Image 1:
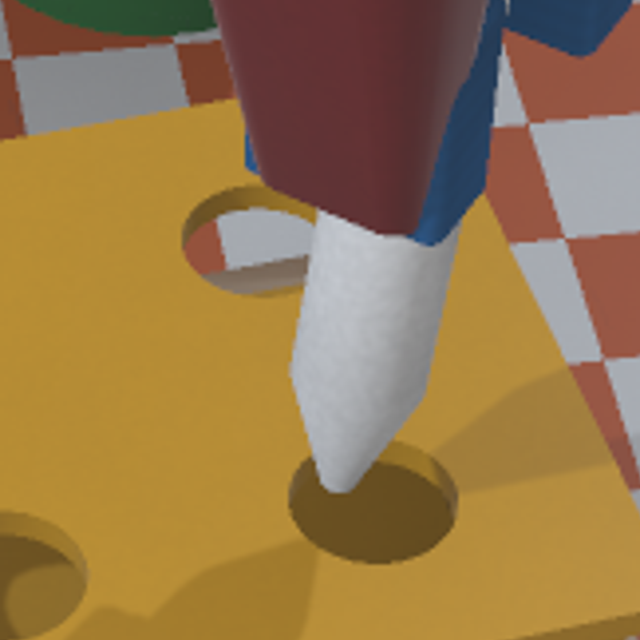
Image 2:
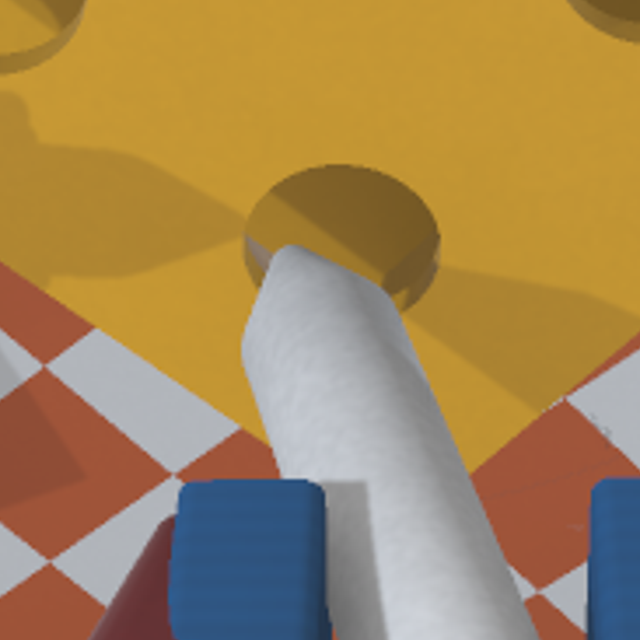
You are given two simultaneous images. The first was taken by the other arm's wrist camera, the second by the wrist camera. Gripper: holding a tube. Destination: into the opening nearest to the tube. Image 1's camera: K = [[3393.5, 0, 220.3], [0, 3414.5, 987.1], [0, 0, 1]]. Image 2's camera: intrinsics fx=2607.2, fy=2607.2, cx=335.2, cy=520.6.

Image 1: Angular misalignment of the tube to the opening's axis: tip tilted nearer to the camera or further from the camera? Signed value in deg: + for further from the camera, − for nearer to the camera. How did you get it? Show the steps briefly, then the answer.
If it were straight, the tube would be seen about 43° from end-on
It's seen about 57° from end-on
Its back end leans 57 - 43 = 14° further from the camera, so its tip points nearer to the camera
Answer: -14
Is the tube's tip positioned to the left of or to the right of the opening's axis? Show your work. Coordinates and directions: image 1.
Tip at [337, 483], opening at [373, 499]
Gap along the axis ≈ 3.3 mm
Pushed straight in, it lands at [334, 517]
Its miss has a component of 37.1 px to the left
Scale that way ≈ 14.58 px/mm
Offset = 37.1 / 14.58 = 2.5 mm
Answer: left
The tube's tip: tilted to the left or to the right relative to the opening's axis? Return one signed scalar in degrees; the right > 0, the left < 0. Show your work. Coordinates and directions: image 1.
Tip at [337, 483]
10 mm back along its center line: [362, 355]
If it were straight, that would be at [345, 376]
The difference has a component of 15.4 px to the right
At about 15.28 px/mm, that's 15.4 / 15.28 = 1.0 mm
Its back end leans asin(1.0 / 10) = 6° that way, so its tip points to the left
Answer: -6
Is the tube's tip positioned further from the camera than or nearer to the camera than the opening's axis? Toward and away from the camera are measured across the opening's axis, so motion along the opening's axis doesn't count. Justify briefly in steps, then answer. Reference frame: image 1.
Image 1: tip at [337, 483], opening at [373, 499]
Image 2: tip at [290, 261], opening at [341, 248]
Let g be the gap along the axis, d the offset away from image 1's camera, and s the offset to the right in image 1
s ≈ -2.5 mm
In image 1 it looks 0.9 mm out along the axis: 0.69 g + 0.73 d + 0.01 s = 0.9
In image 2 it looks 0.9 mm out along the axis: 0.57 g - 0.41 d + 0.71 s = 0.9
Solving: g = 3.3 mm, d = -1.9 mm
Answer: nearer
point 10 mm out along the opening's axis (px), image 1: [382, 395]
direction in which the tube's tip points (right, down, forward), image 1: [-0.14, 0.74, 0.66]
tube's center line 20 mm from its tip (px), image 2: [371, 468]
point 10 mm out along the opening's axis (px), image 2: [336, 349]
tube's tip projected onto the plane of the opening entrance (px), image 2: [293, 228]
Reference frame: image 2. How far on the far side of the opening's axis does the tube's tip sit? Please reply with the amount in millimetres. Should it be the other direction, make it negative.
-1.2
